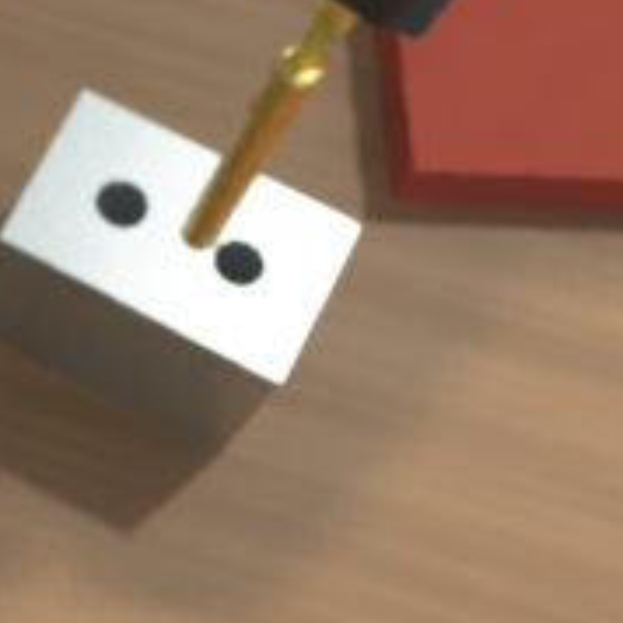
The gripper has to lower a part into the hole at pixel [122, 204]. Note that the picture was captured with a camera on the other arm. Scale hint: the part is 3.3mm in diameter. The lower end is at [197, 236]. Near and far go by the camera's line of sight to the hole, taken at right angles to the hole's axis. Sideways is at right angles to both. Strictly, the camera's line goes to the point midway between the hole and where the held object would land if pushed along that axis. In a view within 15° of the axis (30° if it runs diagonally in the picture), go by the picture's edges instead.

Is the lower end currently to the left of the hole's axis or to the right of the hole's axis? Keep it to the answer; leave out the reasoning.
right
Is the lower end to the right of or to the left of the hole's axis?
right
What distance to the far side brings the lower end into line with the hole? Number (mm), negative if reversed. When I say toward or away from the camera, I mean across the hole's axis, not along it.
+4
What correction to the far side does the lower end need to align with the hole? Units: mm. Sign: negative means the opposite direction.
+4
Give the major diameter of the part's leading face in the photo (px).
41 px
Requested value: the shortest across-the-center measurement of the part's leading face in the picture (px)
34 px
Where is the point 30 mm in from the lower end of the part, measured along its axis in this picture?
[323, 28]
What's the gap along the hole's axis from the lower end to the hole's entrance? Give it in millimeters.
8 mm
